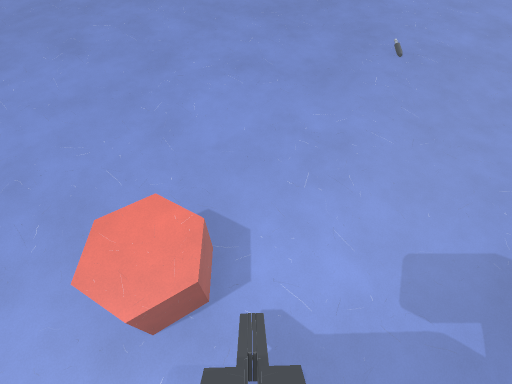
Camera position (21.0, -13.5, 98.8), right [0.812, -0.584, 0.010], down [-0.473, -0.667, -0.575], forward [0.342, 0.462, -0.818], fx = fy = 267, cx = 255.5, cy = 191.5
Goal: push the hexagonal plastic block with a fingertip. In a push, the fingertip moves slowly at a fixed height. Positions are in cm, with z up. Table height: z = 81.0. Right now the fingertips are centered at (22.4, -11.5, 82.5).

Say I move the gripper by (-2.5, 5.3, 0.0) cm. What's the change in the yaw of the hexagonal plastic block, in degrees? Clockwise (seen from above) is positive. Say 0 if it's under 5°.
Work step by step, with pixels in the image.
The push goes from (251, 324) to (169, 272).
In the image, it goes mostly left.
The center of mass is at (154, 262). Projected to the push's height, it's at (157, 266).
The push's line passes through the center of mass.
Pushing left, through the center of mass, slides it with almost no turn.
Answer: 0

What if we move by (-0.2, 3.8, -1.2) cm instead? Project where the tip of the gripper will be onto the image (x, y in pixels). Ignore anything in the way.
(215, 278)

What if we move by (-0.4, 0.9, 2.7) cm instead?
(233, 303)
